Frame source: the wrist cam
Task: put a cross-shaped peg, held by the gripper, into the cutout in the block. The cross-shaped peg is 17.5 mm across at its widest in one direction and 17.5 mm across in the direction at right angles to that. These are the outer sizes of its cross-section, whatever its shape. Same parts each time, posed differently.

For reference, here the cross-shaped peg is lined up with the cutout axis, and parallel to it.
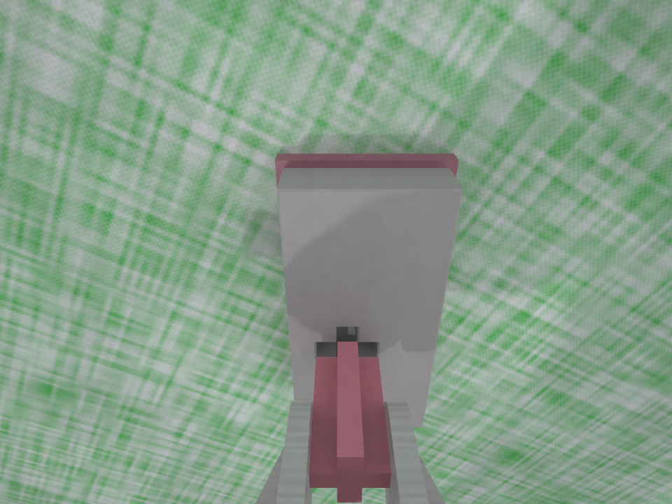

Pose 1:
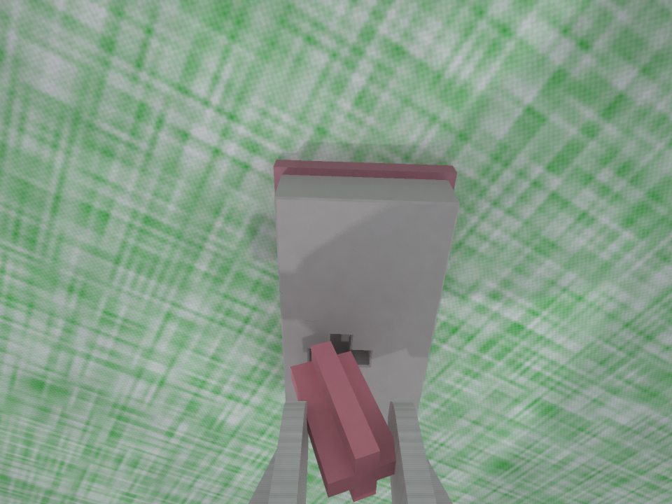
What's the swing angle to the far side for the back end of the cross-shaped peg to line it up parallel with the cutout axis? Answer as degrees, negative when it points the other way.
-1
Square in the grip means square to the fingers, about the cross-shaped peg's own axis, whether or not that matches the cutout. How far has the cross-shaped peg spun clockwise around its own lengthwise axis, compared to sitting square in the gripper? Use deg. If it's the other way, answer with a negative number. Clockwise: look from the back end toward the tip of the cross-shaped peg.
0
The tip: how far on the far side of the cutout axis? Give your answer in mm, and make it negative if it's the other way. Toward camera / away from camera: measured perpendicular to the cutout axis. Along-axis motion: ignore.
-2.2
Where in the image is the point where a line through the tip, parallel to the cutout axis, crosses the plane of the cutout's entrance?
[322, 352]

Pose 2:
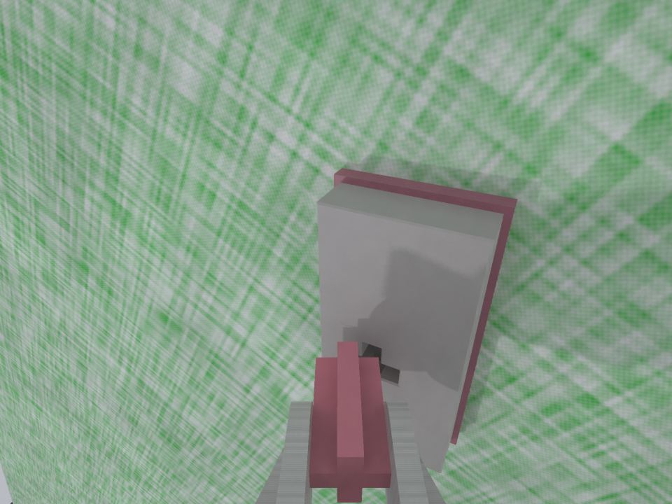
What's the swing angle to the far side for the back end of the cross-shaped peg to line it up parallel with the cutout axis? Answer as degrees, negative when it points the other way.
9
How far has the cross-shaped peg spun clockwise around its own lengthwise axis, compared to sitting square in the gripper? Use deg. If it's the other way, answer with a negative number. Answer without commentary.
0
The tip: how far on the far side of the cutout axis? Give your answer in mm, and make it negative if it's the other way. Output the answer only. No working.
-4.3
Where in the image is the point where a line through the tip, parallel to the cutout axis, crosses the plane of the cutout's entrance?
[356, 348]

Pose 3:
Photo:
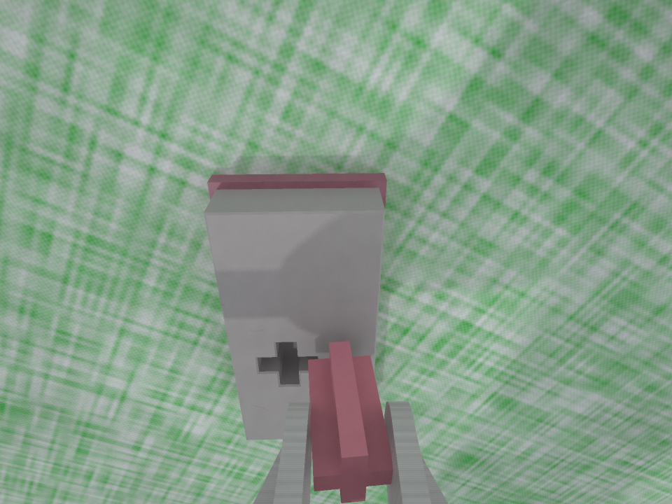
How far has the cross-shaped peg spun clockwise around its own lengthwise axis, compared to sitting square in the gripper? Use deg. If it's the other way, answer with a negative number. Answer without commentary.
0
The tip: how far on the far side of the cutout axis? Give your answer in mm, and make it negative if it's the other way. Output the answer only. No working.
-6.4
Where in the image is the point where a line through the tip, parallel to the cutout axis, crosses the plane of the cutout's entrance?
[338, 350]

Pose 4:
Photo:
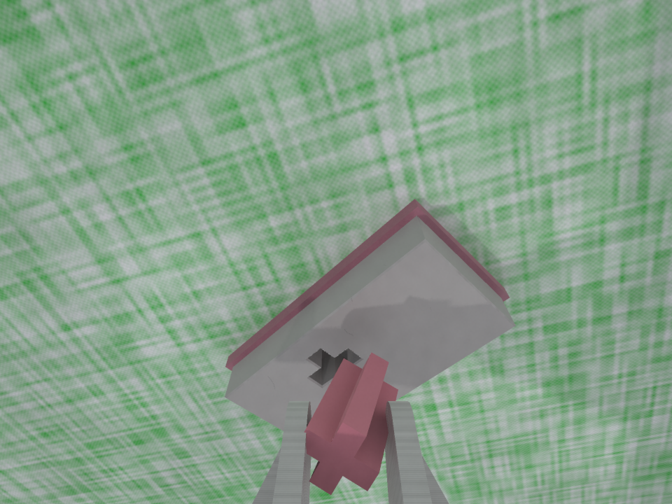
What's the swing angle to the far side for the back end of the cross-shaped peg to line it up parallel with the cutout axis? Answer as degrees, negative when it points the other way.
20
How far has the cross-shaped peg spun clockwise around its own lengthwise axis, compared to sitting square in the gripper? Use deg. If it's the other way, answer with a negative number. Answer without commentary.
25
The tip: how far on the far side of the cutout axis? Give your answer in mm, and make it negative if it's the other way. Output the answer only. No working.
-8.2
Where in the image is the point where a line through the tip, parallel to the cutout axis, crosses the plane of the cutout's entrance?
[364, 349]

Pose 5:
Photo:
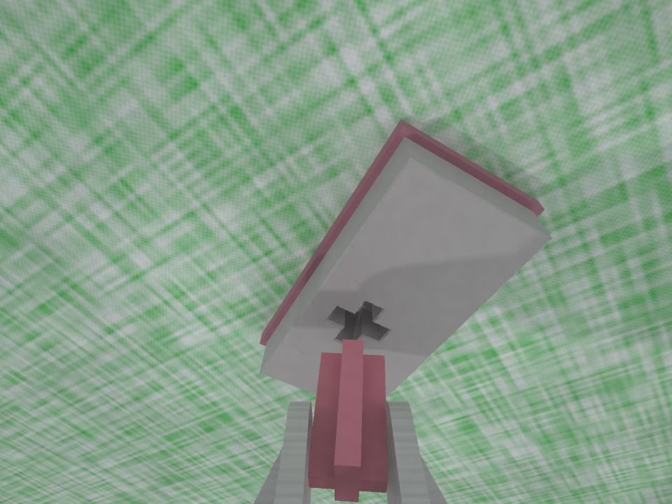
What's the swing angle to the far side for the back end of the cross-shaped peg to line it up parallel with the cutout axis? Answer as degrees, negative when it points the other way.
-3
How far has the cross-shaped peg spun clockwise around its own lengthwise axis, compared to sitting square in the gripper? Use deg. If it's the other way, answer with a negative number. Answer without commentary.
0
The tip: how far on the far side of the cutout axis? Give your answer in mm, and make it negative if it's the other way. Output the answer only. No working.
3.0
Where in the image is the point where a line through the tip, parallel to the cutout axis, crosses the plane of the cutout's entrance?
[353, 332]

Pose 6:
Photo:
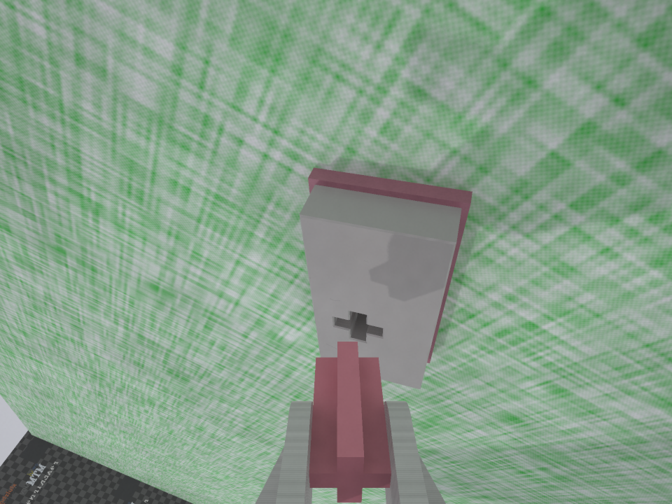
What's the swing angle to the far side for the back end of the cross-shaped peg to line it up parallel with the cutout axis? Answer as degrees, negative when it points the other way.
19
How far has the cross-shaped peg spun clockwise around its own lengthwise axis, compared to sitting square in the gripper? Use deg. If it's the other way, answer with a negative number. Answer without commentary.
0
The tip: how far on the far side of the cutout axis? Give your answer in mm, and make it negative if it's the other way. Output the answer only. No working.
-21.0
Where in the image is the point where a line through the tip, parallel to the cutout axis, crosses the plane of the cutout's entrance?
[368, 295]
